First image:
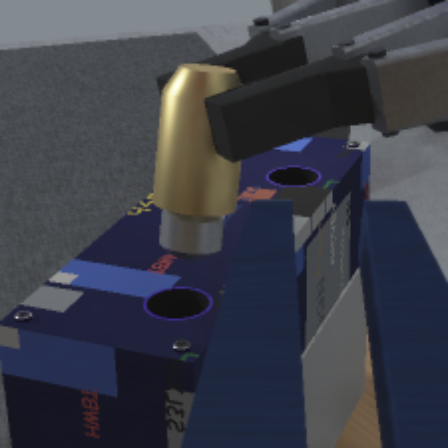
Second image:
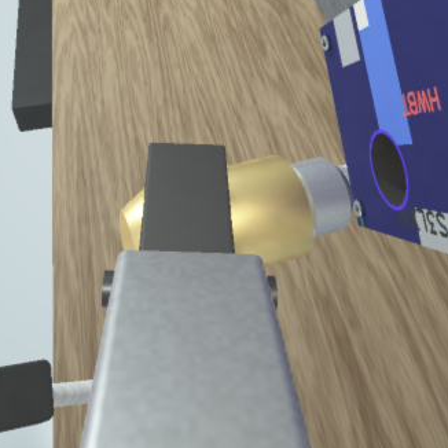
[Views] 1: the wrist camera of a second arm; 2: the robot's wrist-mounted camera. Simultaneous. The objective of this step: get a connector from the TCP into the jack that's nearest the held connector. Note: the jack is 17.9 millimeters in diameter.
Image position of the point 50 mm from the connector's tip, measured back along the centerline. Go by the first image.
(207, 73)
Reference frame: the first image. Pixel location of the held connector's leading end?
(189, 253)
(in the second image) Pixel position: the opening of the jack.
(387, 169)
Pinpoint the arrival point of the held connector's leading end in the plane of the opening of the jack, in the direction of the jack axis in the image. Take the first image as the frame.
(191, 299)
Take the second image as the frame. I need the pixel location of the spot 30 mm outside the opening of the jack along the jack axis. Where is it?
(270, 188)
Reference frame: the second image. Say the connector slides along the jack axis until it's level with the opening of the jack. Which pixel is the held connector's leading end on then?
(396, 181)
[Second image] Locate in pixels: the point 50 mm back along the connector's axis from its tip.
(134, 245)
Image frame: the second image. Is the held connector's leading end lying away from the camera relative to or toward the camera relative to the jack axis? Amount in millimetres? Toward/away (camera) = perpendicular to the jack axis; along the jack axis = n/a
toward, 2.9 mm
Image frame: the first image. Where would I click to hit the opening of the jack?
(177, 303)
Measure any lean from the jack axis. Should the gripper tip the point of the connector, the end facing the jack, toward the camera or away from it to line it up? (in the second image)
Toward the camera
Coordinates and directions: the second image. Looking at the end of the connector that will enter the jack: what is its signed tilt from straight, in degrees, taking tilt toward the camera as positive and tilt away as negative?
-11°
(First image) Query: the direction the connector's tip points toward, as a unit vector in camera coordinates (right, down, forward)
[-0.10, 0.96, 0.26]
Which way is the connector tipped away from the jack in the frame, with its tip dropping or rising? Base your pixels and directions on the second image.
rising
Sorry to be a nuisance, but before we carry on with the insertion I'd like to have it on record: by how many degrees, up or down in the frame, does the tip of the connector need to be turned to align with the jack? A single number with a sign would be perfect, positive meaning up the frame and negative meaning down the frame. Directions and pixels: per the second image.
-5°
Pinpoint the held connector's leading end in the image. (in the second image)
(338, 190)
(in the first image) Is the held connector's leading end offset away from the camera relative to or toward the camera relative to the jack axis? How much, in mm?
away, 1.7 mm
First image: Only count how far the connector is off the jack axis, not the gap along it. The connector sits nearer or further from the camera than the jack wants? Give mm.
Further, 1.7 mm.
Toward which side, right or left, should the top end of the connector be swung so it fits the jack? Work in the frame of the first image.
left
